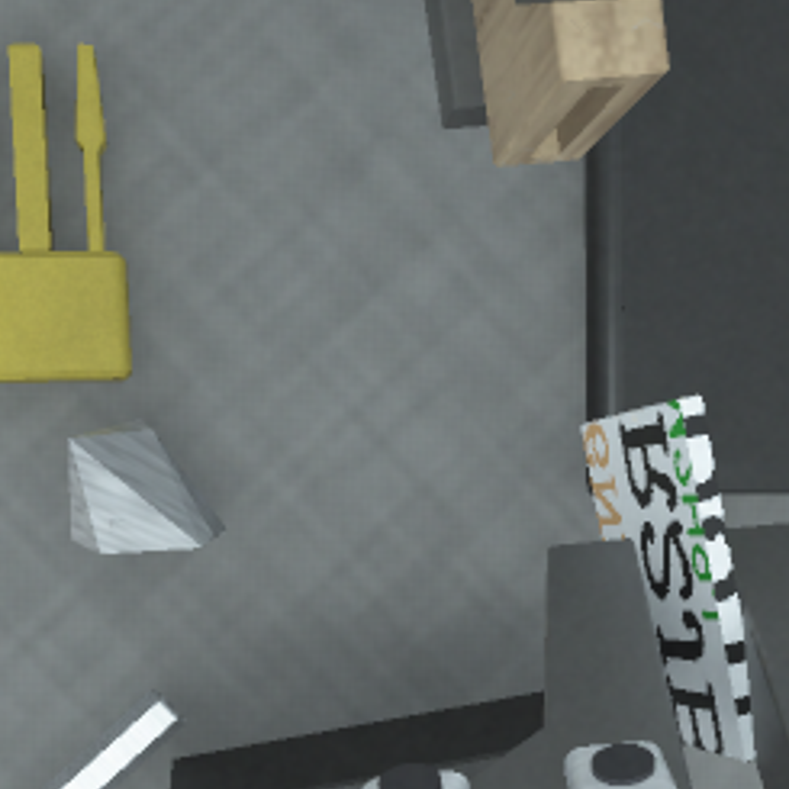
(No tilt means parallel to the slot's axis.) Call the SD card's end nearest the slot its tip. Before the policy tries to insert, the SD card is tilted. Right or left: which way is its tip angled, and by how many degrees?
Left, 3.4 degrees
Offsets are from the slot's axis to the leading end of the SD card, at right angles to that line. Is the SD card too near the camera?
Yes
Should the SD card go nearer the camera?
No
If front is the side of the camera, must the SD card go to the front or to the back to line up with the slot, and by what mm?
To the back, 4.0 mm.
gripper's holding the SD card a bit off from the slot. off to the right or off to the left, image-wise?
to the right
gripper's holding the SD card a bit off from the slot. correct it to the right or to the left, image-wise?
to the left
